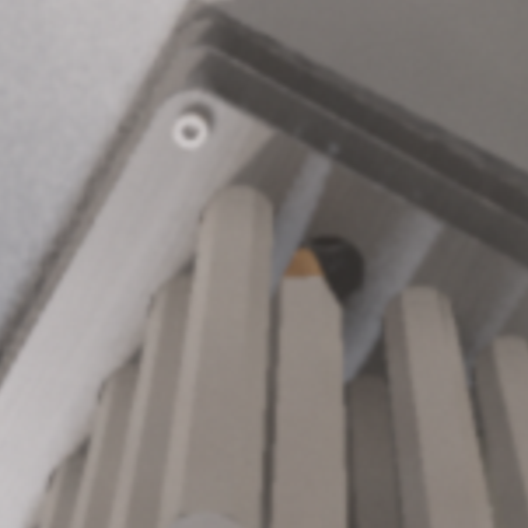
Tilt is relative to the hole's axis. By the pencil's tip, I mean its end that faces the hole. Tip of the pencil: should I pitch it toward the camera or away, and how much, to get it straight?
Away, 2°
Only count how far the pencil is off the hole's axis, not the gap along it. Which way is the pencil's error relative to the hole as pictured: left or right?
Left
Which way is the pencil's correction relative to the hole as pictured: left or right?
Right
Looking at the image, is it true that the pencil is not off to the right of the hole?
Yes
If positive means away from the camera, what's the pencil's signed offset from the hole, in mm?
-4 mm
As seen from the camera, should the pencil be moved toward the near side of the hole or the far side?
far
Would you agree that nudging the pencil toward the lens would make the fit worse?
Yes
